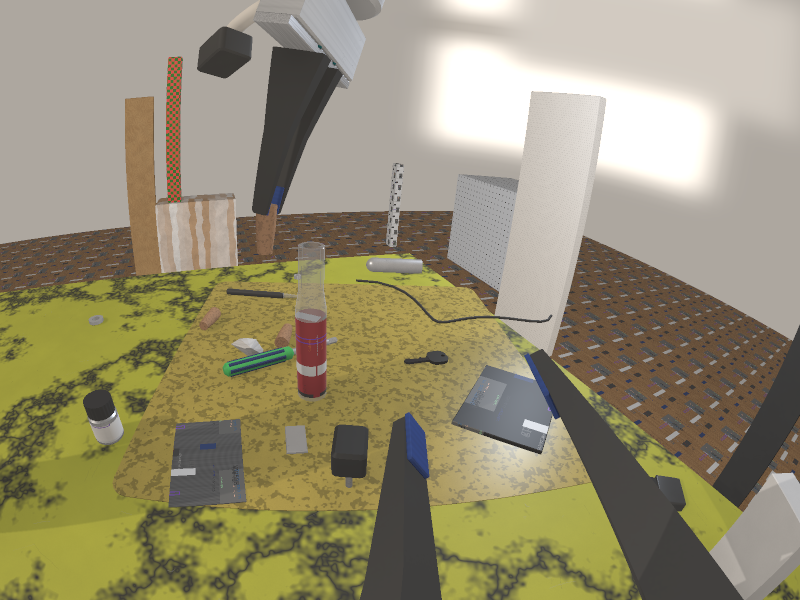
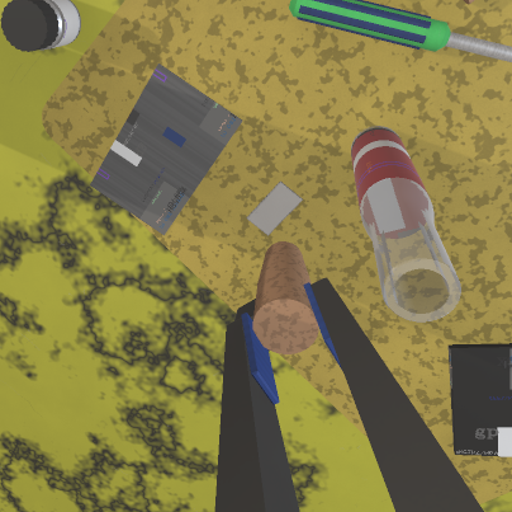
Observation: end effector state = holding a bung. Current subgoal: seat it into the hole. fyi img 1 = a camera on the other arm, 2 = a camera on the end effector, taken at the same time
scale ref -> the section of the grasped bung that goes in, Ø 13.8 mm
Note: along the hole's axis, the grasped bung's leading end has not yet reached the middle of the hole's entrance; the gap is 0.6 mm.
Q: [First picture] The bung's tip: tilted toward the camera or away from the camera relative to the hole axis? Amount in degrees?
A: toward, 4 deg
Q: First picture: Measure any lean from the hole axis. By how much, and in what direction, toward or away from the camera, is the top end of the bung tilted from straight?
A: 4° away from the camera
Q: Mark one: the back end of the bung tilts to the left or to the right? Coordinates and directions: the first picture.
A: right
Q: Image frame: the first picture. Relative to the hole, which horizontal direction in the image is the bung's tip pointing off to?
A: Left
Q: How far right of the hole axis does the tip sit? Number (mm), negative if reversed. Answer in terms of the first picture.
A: -34
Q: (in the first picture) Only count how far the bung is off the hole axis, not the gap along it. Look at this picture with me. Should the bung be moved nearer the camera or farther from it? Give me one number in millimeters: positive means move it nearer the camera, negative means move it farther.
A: -18 mm
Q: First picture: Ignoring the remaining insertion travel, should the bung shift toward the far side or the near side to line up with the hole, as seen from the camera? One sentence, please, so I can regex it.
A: It should shift toward the far side.
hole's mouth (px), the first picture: (311, 245)
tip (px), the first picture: (264, 253)
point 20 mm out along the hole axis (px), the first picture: (312, 219)
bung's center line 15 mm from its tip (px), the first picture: (265, 231)
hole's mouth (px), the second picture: (421, 291)
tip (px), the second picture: (283, 258)
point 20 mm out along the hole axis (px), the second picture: (435, 336)
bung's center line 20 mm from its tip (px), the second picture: (284, 295)
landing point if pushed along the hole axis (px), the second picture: (283, 257)
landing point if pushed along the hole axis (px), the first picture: (264, 253)
